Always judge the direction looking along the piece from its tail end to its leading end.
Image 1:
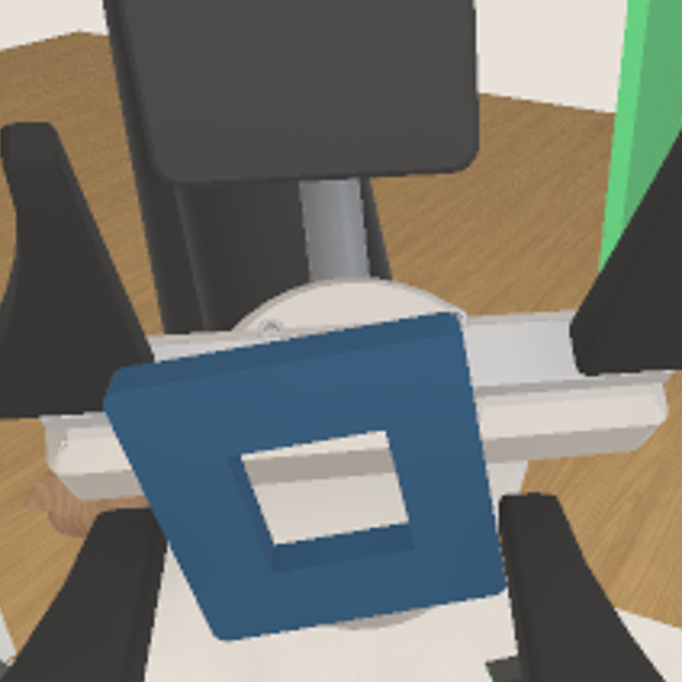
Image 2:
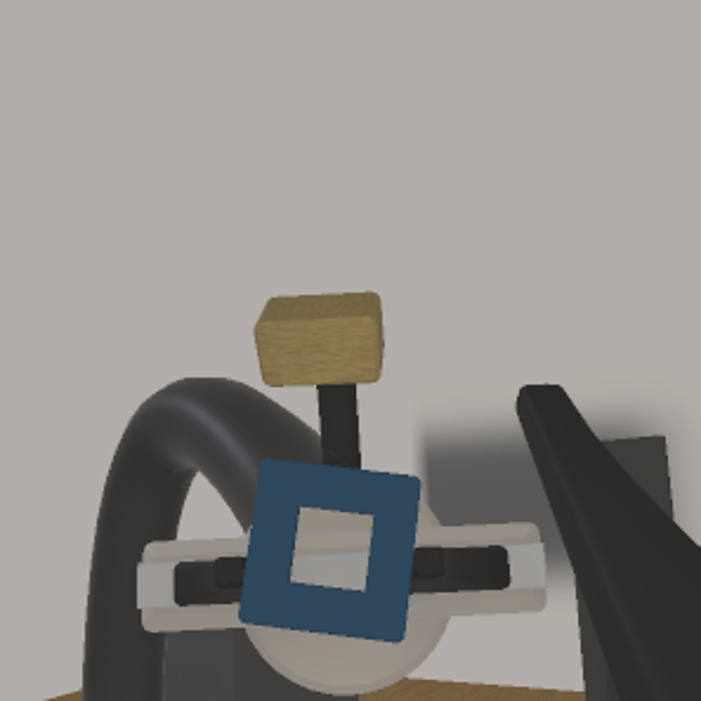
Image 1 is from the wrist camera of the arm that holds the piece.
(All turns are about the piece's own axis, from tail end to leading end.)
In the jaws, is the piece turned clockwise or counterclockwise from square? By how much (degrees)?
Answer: Counterclockwise, 10°
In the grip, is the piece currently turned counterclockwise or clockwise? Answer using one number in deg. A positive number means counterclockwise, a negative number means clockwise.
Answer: 10
